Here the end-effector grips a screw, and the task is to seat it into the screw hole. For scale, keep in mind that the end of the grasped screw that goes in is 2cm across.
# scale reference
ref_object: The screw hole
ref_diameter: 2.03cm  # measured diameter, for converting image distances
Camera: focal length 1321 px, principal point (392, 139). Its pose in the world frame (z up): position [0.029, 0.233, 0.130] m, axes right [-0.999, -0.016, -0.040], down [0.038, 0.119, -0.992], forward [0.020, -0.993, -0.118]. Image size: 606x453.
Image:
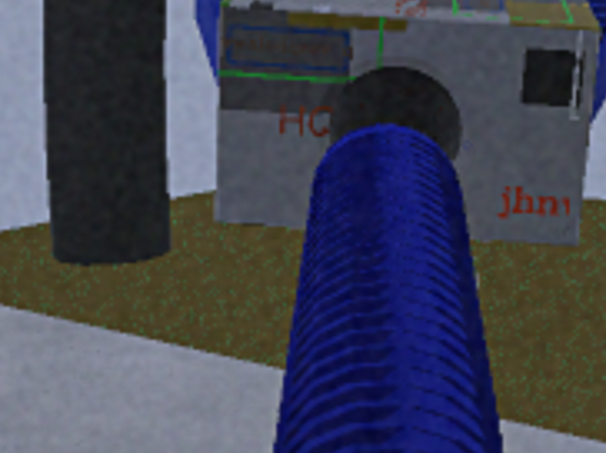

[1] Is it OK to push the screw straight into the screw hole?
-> Not yet. Tilt the screw's tail end 3.0° to the left, pivoting on its tip. Then guide it straight in.
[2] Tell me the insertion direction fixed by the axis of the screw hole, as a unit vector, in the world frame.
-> [-0.03, -0.98, 0.18]
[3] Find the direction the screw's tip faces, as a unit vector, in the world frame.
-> [0.02, -0.98, 0.21]
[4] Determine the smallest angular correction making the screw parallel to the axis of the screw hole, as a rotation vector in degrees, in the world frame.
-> [2, -1, -3]
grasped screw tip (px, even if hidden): (385, 193)
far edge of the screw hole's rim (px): (386, 198)
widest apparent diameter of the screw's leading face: 138 px
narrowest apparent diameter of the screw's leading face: 128 px
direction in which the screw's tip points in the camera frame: [-0.01, -0.32, 0.95]
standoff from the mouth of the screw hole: 26 mm
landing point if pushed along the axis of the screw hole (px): (393, 134)
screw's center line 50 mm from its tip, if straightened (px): (361, 369)
